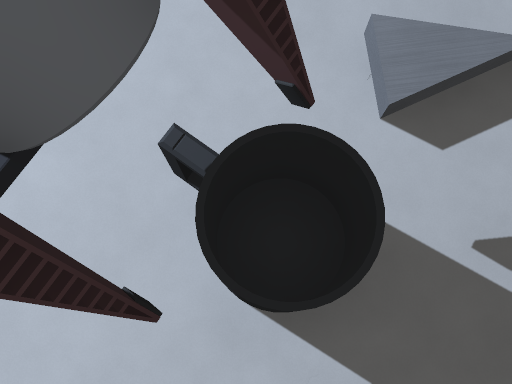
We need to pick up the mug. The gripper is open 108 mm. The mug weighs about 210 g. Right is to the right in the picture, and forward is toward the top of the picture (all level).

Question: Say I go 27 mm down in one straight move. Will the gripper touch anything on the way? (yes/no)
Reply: no
